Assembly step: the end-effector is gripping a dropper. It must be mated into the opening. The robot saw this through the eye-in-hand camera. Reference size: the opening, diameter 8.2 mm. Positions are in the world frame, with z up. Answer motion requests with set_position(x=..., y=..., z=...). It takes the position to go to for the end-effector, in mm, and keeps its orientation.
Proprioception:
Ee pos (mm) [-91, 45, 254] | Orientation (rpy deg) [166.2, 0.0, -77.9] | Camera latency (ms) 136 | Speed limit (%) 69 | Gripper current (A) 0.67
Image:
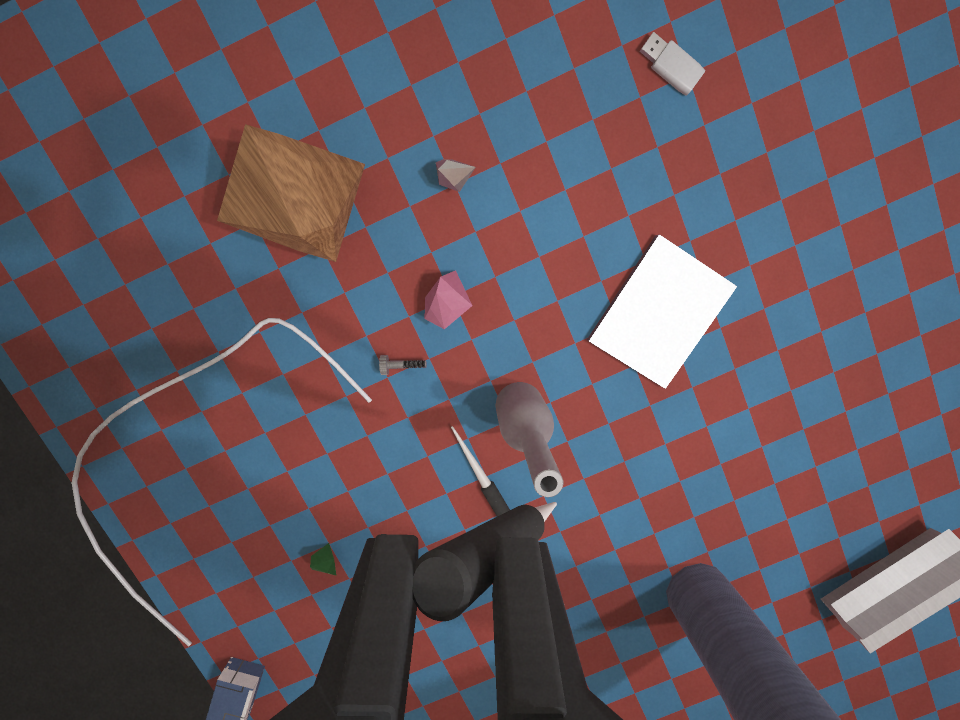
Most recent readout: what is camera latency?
136 ms
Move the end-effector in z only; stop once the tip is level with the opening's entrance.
set_position(x=-91, y=45, z=223)
